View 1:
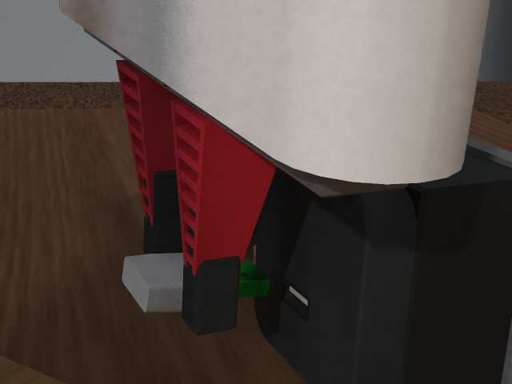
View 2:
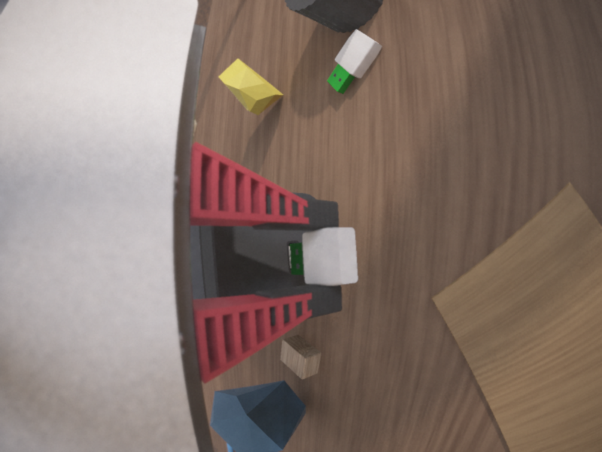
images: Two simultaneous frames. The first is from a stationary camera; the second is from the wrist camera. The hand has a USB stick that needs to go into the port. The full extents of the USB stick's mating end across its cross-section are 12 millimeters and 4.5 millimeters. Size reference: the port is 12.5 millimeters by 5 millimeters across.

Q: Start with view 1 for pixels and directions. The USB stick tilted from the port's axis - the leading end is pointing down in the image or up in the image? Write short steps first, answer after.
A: Leading end at (258, 277)
30 mm back along its center line: (145, 283)
If it were straight, that would be at (142, 295)
The difference has a component of 11.6 px up in the image
At about 4.33 px/mm, that's 11.6 / 4.33 = 2.7 mm
Its rear end leans asin(2.7 / 30) = 5° that way, so its leading end points down in the image
Answer: Down
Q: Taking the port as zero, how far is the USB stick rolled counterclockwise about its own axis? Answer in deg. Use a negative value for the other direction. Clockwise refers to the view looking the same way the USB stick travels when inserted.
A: -3
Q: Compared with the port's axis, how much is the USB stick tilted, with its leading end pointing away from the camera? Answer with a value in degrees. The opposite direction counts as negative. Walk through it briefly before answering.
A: If it were straight, the USB stick would be seen about 66° from end-on
It's seen about 60° from end-on
Its rear end leans 66 - 60 = 6° toward the camera, so its leading end points away from the camera
Answer: +6
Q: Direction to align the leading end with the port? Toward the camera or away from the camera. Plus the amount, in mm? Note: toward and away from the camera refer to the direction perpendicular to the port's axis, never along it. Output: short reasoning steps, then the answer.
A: View 1: leading end at (258, 277), port at (295, 299)
View 2: leading end at (295, 259), port at (294, 256)
Let g be the gap along the axis, d the offset away from view 1's camera, and s the offset downward in view 1
s ≈ -7.0 mm
In view 1 it looks 8.2 mm out along the axis: 0.89 g + 0.45 d + 0.01 s = 8.2
In view 2 it looks 0.9 mm across the axis (down is positive): 0.85 d - 0.53 s = 0.9
Solving: g = 11.0 mm, d = -3.3 mm
Answer: Away, 3.3 mm
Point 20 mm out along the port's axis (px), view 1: (224, 311)
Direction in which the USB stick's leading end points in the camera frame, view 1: [0.87, 0.01, 0.49]
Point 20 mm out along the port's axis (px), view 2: (324, 256)
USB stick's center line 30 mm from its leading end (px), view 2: (343, 255)
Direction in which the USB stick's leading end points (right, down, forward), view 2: [-0.52, 0.11, 0.85]
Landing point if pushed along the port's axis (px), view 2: (279, 259)
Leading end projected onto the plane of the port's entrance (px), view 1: (296, 271)
